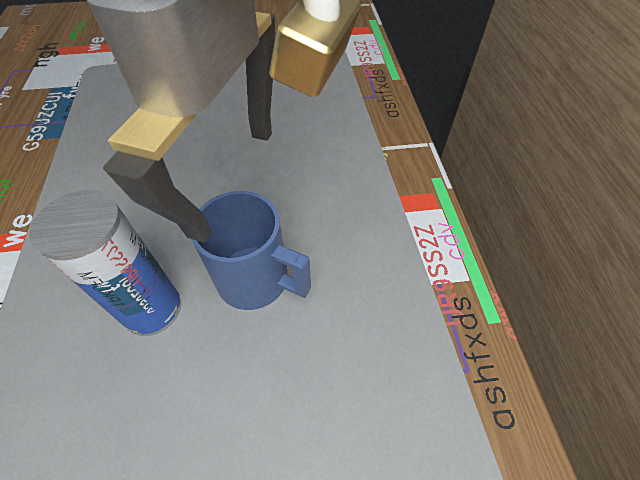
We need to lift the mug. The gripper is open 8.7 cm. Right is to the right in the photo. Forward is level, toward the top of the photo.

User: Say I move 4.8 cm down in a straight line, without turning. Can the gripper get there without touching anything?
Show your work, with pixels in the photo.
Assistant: Path of the gripper's tip: [233, 179] to [245, 222]
Height above the table: 13.5 cm to 8.6 cm
Nothing is in the way.
Answer: Yes.
